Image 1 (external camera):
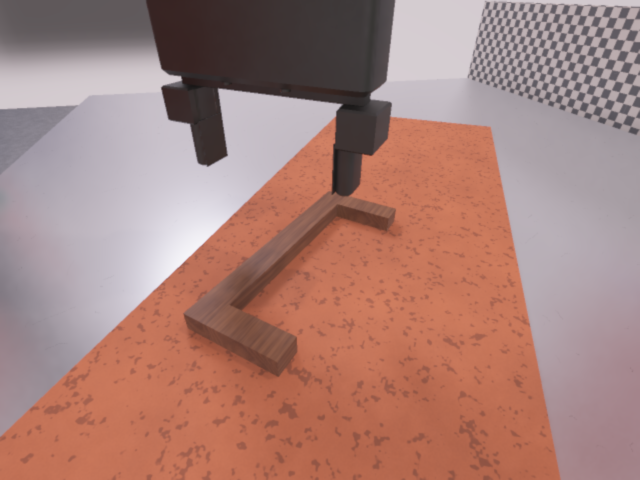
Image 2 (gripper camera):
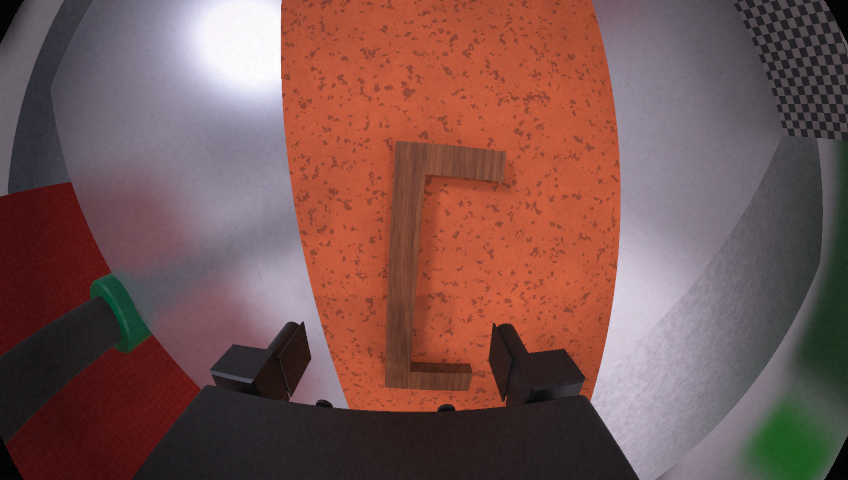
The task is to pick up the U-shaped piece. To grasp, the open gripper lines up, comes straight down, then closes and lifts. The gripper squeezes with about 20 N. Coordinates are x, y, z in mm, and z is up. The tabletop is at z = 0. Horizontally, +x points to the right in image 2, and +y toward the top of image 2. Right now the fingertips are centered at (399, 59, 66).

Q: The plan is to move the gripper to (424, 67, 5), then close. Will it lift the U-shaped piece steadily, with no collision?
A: Yes.

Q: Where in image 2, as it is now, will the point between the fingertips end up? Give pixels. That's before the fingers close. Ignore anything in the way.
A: (444, 277)

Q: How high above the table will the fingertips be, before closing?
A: 5 mm

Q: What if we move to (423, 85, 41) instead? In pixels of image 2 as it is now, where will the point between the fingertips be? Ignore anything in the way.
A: (449, 270)

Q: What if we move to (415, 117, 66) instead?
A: (436, 210)

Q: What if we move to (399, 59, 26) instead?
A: (401, 304)

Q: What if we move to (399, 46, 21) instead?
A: (402, 320)

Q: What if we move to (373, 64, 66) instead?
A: (337, 333)

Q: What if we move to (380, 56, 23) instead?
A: (370, 306)

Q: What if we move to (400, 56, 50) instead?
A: (402, 331)
